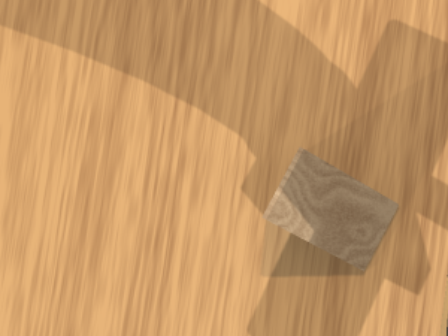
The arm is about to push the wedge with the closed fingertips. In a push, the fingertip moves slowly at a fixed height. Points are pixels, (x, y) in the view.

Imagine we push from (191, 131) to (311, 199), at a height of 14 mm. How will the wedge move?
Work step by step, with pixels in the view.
In the view, it goes mostly right.
The center of mass is at (318, 203).
The push's line passes through the center of mass.
Pushing right, through the center of mass, slides it with almost no turn.
Answer: It slides along with almost no turn.
